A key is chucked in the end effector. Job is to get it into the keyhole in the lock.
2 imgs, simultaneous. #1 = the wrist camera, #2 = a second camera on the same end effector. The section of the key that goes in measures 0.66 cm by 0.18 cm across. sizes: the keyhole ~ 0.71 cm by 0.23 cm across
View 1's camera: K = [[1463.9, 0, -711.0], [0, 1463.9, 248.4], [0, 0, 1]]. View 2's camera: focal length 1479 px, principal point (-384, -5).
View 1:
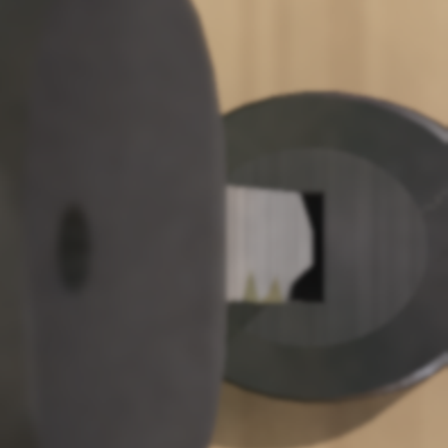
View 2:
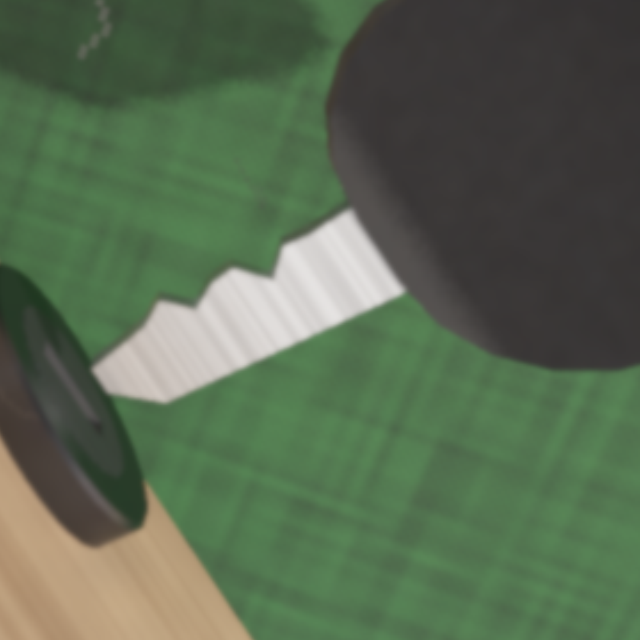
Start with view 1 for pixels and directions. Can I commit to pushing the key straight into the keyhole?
Yes. It's lined up and straight, so slide it straight in.
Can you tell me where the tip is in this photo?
(293, 247)
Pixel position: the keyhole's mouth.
(303, 247)
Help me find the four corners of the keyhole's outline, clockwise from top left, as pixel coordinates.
(282, 191), (325, 190), (325, 303), (282, 302)
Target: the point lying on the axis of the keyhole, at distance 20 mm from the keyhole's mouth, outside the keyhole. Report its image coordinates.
(209, 247)
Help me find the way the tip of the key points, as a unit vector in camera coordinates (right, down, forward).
[0.73, 0.00, 0.69]
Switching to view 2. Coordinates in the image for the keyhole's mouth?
(72, 389)
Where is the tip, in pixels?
(100, 375)
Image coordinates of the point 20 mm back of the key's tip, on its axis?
(374, 243)
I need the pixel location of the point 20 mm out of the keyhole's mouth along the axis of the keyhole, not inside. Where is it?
(343, 260)
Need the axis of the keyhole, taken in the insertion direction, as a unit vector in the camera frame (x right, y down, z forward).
[-0.78, 0.52, 0.36]
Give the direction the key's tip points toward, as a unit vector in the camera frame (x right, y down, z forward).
[-0.77, 0.52, 0.36]
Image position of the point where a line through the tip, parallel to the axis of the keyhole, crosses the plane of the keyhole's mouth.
(72, 388)
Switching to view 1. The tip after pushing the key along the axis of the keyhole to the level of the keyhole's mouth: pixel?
(302, 247)
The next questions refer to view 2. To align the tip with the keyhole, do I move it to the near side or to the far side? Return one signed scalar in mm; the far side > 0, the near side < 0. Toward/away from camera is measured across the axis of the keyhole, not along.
0.0
